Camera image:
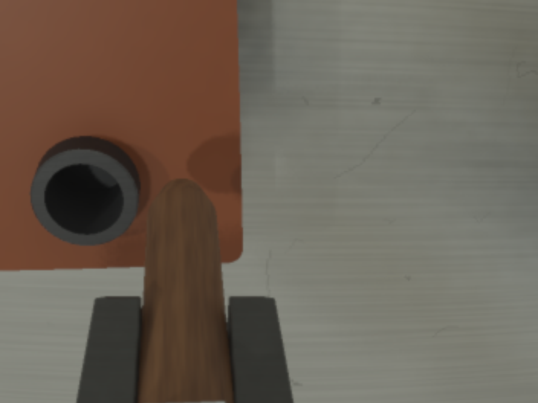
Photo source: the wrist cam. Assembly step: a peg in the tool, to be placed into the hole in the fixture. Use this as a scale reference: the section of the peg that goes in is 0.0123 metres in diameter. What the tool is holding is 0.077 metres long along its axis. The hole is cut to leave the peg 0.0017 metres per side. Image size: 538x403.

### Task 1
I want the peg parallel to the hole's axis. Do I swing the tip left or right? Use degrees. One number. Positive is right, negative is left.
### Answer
1
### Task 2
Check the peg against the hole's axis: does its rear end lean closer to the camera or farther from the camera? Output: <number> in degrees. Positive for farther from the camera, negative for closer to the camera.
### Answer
2
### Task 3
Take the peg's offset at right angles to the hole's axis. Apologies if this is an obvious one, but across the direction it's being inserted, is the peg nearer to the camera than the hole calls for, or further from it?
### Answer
nearer
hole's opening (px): [83, 200]
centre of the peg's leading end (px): [181, 197]
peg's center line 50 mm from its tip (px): [185, 382]
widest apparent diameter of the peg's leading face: 44 px
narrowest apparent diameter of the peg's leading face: 38 px
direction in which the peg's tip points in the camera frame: [-0.01, -0.42, 0.91]
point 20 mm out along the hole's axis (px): [71, 253]
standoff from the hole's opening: 7 mm
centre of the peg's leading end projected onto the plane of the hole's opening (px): [181, 181]
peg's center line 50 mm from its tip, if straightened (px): [181, 373]
